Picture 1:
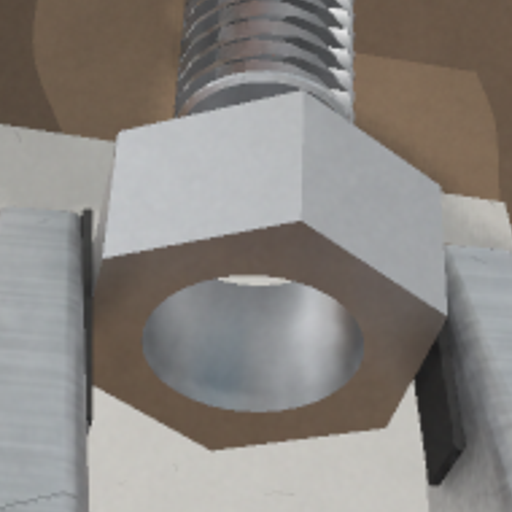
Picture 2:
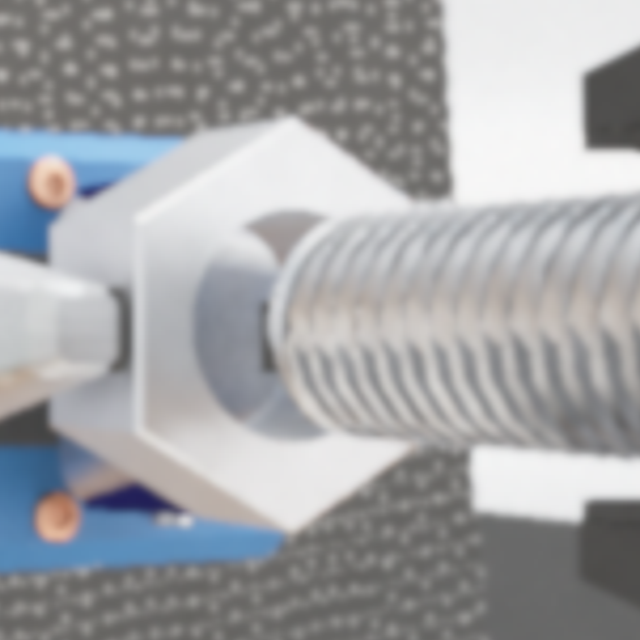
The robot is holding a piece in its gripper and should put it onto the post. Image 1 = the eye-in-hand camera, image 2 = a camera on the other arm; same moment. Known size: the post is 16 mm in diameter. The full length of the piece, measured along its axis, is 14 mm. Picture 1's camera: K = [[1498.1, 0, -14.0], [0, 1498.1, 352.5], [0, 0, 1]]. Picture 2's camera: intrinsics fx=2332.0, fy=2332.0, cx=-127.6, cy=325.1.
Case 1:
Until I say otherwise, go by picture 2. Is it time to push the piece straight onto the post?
Yes. It's lined up and straight, so push it straight on.
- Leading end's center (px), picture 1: (257, 218)
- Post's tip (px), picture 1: (261, 145)
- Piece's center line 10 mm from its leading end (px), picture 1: (253, 311)
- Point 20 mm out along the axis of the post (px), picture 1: (252, 324)
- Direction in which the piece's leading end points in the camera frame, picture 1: [0.14, -0.79, 0.60]
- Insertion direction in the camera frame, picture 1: [0.15, -0.79, 0.60]
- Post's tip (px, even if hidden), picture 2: (363, 325)
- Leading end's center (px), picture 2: (295, 325)
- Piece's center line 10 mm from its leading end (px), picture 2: (223, 325)
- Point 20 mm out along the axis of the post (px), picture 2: (214, 325)
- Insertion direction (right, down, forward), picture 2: [0.37, 0.00, -0.93]
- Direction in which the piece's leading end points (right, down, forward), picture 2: [0.38, 0.00, -0.93]
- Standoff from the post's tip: 0.9 cm
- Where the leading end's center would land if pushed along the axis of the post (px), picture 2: (364, 325)
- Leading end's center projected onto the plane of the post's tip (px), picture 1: (260, 145)
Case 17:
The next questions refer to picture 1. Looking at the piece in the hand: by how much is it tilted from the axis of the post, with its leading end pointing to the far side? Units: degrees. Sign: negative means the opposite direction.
0
